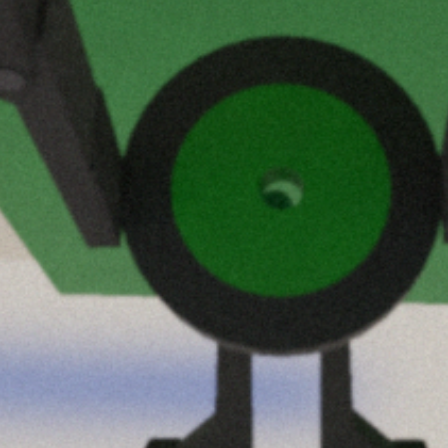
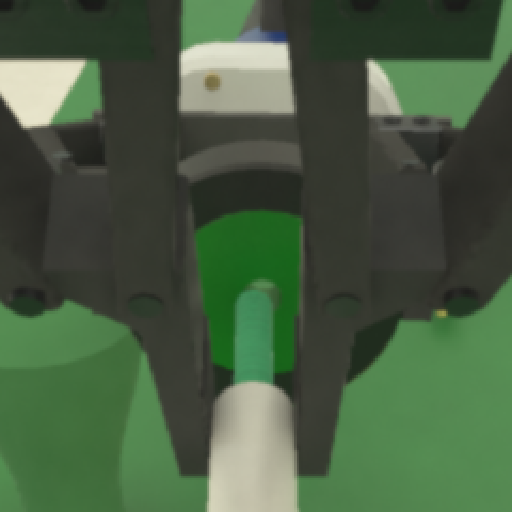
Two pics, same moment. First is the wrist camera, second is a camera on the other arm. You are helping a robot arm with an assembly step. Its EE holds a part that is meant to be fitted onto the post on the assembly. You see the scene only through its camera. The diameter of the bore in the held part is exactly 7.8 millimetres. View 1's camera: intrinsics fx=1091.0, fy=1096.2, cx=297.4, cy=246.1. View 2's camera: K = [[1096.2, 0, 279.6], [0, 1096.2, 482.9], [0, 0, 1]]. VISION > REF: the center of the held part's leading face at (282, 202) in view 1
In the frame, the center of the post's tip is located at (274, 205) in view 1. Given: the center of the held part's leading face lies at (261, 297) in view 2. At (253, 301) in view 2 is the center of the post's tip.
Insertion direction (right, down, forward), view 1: [0.04, 0.21, 0.98]
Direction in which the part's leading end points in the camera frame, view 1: [0.01, 0.22, 0.97]
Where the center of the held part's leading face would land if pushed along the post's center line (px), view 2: (261, 302)
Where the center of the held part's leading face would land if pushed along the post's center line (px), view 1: (282, 204)

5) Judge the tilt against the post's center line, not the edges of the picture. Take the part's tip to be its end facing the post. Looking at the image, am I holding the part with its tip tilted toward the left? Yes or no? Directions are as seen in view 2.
Yes
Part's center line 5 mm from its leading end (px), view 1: (281, 194)
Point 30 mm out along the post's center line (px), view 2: (254, 221)
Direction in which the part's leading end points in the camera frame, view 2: [-0.01, 0.68, -0.73]
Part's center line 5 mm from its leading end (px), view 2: (262, 283)
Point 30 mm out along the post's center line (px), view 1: (262, 157)
